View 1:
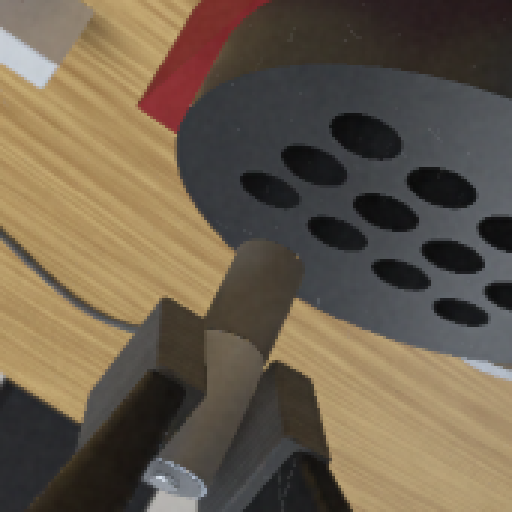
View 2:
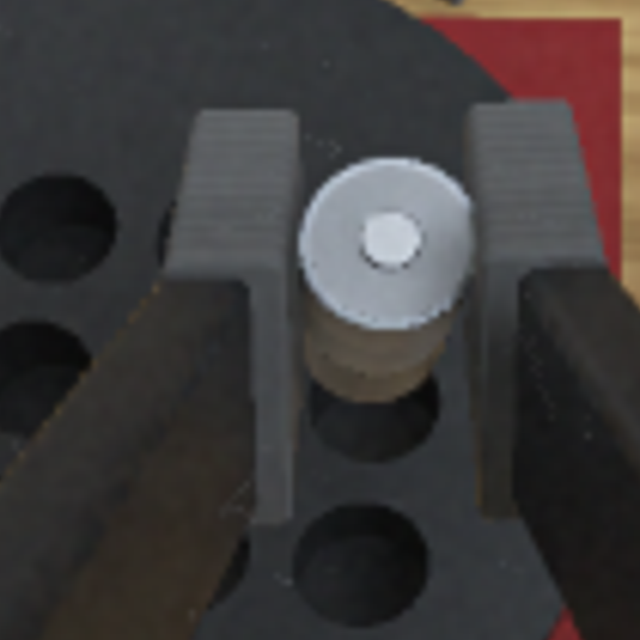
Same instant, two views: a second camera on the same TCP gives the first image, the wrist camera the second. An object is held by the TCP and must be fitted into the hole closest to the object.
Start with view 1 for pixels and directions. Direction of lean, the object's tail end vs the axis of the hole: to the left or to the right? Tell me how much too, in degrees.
right, 1°
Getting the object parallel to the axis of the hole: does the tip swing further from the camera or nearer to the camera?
nearer
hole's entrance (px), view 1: (314, 166)
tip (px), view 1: (271, 261)
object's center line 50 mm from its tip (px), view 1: (166, 479)
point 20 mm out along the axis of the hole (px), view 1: (277, 246)
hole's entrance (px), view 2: (374, 402)
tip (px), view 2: (371, 336)
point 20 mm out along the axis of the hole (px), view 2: (373, 346)
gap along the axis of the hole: 23.5 mm
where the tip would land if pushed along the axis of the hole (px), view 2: (372, 403)
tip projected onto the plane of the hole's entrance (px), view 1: (315, 166)
